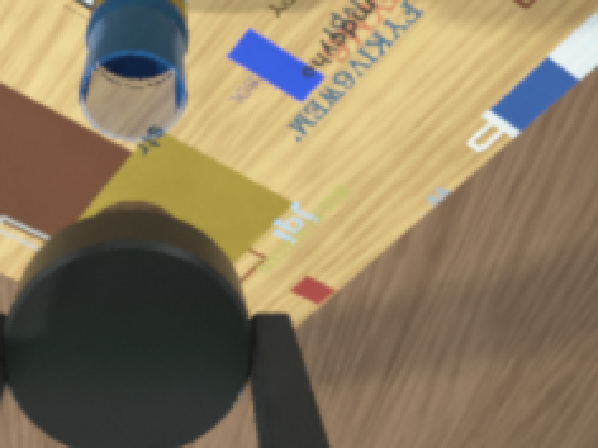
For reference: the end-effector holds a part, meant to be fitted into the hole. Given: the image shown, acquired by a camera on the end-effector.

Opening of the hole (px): (132, 97)
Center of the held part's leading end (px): (133, 252)
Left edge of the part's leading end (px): (76, 249)
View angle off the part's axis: 32°
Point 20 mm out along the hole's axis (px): (130, 134)
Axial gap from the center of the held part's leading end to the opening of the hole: 67.7 mm
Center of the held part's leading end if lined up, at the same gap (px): (121, 259)
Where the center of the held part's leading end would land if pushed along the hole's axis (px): (141, 91)

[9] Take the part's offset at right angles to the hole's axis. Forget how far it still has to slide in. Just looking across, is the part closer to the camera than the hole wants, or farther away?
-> closer

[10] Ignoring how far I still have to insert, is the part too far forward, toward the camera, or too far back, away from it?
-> It's too far forward.

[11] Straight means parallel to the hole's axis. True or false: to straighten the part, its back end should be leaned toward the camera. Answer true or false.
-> false

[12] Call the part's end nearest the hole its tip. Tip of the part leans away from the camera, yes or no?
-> Yes
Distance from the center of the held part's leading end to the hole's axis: 3.8 mm
